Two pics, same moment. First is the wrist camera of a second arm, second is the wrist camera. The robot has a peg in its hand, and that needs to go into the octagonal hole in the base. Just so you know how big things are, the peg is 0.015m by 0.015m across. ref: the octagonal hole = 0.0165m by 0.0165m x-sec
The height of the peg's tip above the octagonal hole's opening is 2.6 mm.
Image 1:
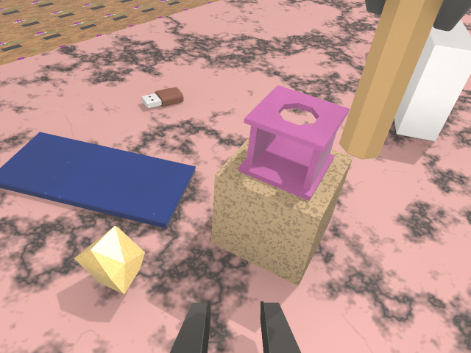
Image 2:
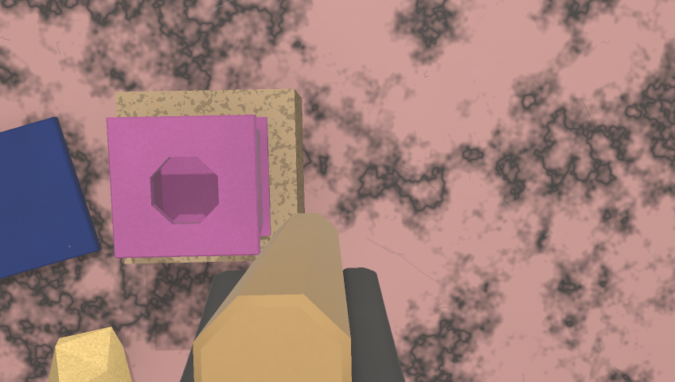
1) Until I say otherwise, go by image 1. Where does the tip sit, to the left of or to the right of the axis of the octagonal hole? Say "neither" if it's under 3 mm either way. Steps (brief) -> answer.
Tip at (359, 148), octagonal hole at (298, 113)
Gap along the axis ≈ 2.6 mm
Pushed straight in, it lands at (357, 153)
Its miss has a component of 67.3 px right
Scale that way ≈ 2.48 px/mm
Offset = 67.3 / 2.48 = 27.1 mm
=> right
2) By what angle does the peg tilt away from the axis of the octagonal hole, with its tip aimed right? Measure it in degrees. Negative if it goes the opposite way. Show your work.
Tip at (359, 148)
50 mm back along its center line: (409, 13)
If it were straight, that would be at (408, 15)
The difference has a component of 1.4 px right
At about 3.49 px/mm, that's 1.4 / 3.49 = 0.4 mm
Its back end leans asin(0.4 / 50) = 0° that way
=> 0
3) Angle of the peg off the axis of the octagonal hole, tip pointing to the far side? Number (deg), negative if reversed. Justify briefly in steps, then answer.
If it were straight, the peg would be seen about 56° from end-on
It's seen about 59° from end-on
Its back end leans 59 - 56 = 3° to the far side, so its tip points to the near side
=> -3
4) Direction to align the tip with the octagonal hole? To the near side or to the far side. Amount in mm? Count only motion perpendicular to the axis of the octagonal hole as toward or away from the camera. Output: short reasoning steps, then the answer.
Image 1: tip at (359, 148), octagonal hole at (298, 113)
Image 2: tip at (307, 243), octagonal hole at (184, 190)
Let g be the gap along the axis, d the offset away from image 1's camera, and s the offset to the right in image 1
s ≈ 27.1 mm
In image 1 it looks -8.5 mm out along the axis: 0.85 g + 0.52 d - 0.05 s = -8.5
In image 2 it looks 23.5 mm across the axis (down is positive): -0.98 d + 0.21 s = 23.5
Solving: g = 2.7 mm, d = -18.2 mm
=> far side, 18.2 mm
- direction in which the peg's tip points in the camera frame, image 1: [-0.10, 0.77, 0.63]
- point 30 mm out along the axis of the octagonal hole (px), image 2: (147, 206)
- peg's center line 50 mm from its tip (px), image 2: (295, 287)
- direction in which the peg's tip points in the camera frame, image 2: [-0.01, -0.05, 1.00]
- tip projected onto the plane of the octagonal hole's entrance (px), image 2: (307, 241)
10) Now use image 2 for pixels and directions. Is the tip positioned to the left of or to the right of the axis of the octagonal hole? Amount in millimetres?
right, 30.0 mm
